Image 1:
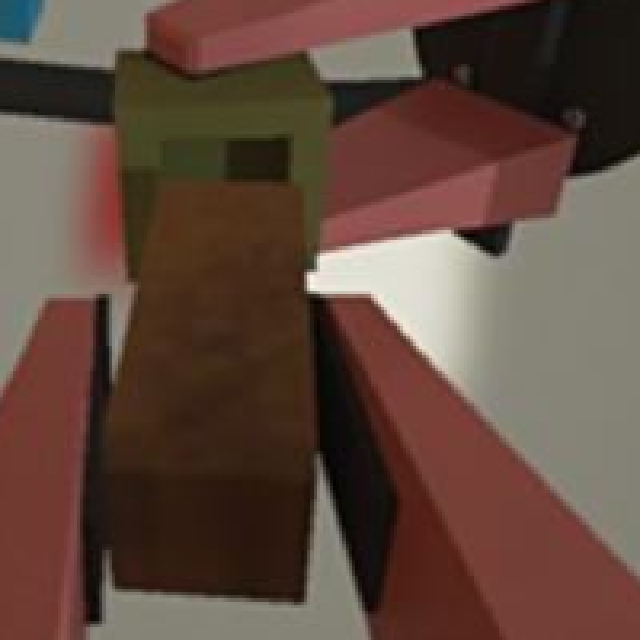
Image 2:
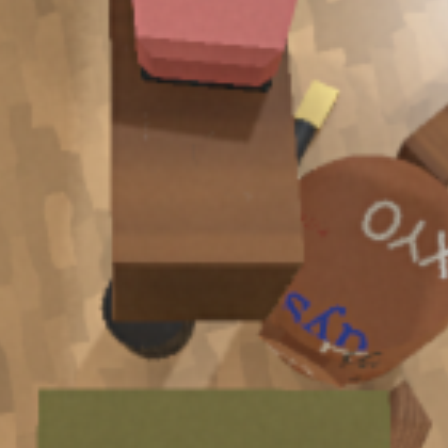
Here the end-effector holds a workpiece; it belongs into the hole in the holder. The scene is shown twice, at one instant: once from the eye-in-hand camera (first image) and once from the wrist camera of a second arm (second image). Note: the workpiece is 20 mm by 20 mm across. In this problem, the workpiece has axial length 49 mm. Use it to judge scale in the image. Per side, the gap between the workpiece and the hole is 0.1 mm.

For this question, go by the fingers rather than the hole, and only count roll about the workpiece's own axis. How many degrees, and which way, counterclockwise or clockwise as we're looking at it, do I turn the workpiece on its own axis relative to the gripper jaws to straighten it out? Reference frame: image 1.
3 degrees clockwise
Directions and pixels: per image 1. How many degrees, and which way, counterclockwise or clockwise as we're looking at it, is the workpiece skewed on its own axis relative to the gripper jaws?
3 degrees counterclockwise
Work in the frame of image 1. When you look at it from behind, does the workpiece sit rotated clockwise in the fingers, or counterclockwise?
counterclockwise
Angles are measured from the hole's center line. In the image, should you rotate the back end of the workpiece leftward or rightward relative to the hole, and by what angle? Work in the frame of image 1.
Rightward, 9°
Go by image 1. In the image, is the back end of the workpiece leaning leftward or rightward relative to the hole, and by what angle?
Leftward, 9°
